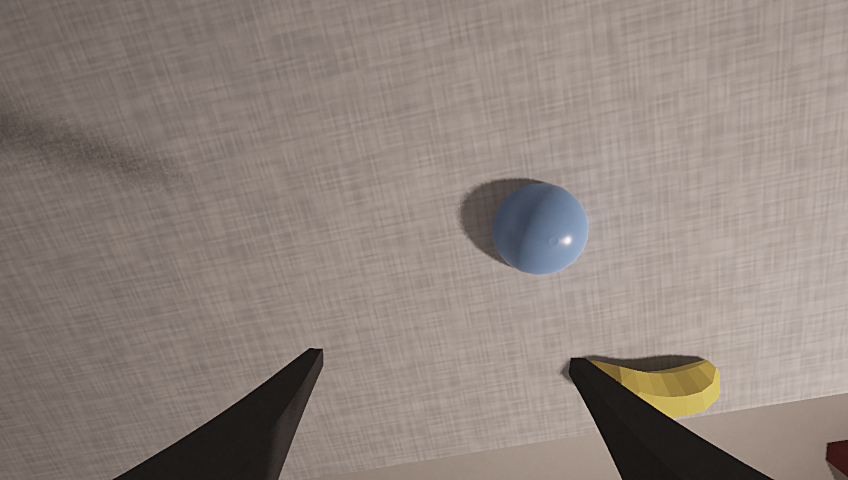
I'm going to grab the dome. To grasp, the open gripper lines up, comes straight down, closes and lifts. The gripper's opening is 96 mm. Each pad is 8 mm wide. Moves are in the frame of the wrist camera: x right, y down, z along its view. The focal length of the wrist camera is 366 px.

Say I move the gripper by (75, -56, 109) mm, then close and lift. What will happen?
It's held firmly, and lifts cleanly.

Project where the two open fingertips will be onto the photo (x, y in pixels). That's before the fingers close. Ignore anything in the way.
(475, 224) and (615, 229)

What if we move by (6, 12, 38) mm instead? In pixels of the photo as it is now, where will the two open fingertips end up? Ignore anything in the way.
(355, 355) and (550, 362)

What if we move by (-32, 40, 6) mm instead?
(248, 450) and (483, 458)

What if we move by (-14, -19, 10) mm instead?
(296, 303) and (526, 311)
